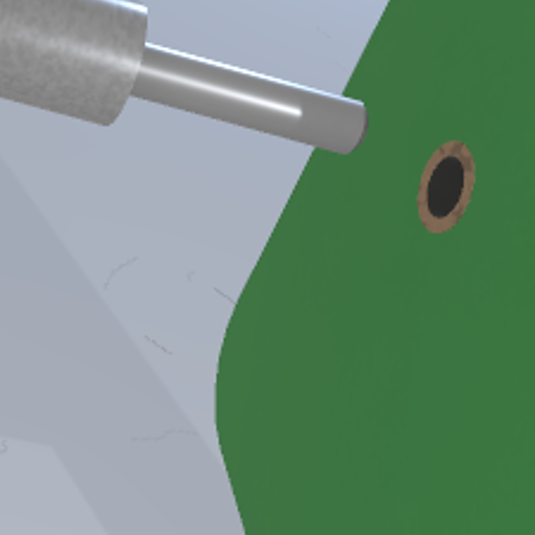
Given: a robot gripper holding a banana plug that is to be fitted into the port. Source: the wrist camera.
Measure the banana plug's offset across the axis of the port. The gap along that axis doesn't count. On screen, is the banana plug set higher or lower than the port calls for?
higher
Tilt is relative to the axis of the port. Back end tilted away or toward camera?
away
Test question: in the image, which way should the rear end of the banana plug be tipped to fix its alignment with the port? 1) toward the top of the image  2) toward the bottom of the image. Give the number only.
2
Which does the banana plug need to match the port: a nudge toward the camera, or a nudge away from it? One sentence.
It needs a nudge away from the camera.
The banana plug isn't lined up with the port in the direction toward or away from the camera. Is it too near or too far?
Too near
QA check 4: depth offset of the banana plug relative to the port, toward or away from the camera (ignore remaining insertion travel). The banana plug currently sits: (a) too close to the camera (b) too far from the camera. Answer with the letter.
a
